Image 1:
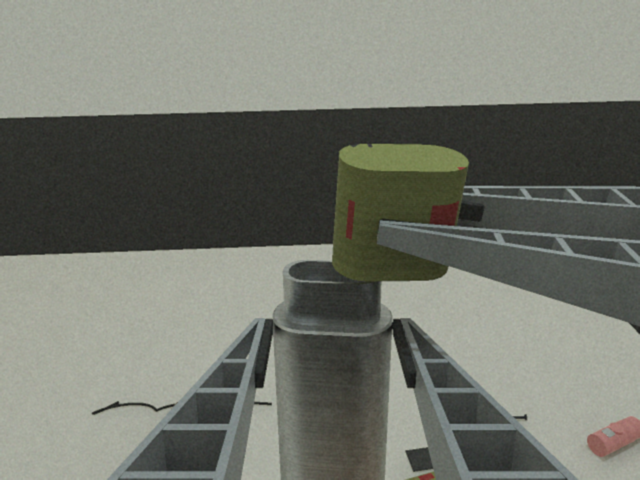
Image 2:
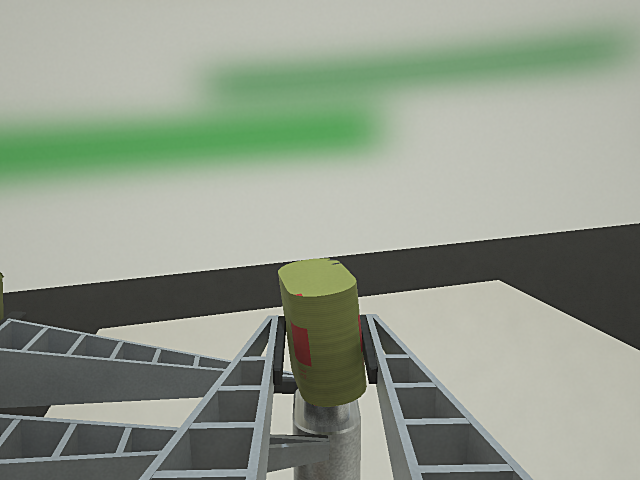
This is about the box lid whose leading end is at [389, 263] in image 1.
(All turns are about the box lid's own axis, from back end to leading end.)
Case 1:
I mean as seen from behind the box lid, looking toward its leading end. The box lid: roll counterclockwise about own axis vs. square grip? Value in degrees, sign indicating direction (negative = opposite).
12
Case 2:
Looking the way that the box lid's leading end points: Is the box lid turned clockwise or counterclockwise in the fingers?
counterclockwise
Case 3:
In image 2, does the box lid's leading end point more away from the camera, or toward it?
away
